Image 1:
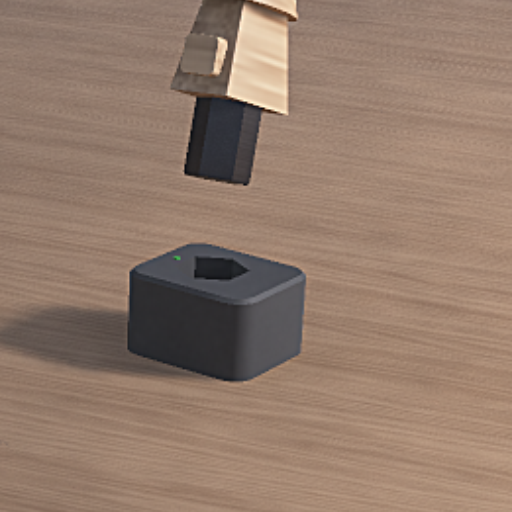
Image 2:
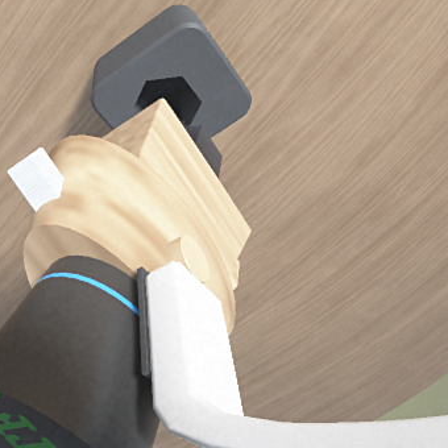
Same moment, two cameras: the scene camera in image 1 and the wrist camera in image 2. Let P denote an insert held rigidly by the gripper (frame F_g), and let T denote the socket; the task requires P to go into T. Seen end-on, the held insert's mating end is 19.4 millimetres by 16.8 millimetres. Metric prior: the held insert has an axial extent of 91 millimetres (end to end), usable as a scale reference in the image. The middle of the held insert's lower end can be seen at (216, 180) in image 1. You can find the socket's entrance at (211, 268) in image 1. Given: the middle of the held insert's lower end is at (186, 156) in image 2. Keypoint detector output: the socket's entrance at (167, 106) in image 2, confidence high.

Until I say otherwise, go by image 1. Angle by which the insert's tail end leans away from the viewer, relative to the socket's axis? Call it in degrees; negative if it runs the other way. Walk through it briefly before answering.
If it were straight, the insert would be seen about 73° from end-on
It's seen about 93° from end-on
Its tail end leans 93 - 73 = 20° away from the viewer, so its tip points toward the viewer
Answer: +20
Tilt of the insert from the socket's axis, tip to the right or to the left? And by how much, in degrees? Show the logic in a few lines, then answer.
Tip at (216, 180)
30 mm back along its center line: (233, 77)
If it were straight, that would be at (221, 79)
The difference has a component of 12.4 px to the right
At about 3.49 px/mm, that's 12.4 / 3.49 = 3.6 mm
Its tail end leans asin(3.6 / 30) = 7° that way, so its tip points to the left
Answer: Left, 7°
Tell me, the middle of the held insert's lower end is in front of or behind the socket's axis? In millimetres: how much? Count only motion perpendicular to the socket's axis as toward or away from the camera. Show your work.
Image 1: tip at (216, 180), socket at (211, 268)
Image 2: tip at (186, 156), socket at (167, 106)
Let g be the gap along the axis, d the offset away from image 1's camera, and s the offset to the right in image 1
s ≈ 0.0 mm
In image 1 it looks 25.6 mm out along the axis: 0.94 g + 0.33 d = 25.6
In image 2 it looks 1.9 mm across the axis (right is positive): -0.83 d + 0.55 s = 1.9
Solving: g = 28.0 mm, d = -2.3 mm
Answer: In front, 2.3 mm
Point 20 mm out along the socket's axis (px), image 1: (215, 203)
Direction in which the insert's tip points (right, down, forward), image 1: [-0.17, 0.98, 0.04]
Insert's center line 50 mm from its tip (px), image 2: (143, 253)
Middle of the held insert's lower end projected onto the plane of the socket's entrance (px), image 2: (173, 108)
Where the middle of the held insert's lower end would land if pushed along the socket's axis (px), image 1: (211, 270)
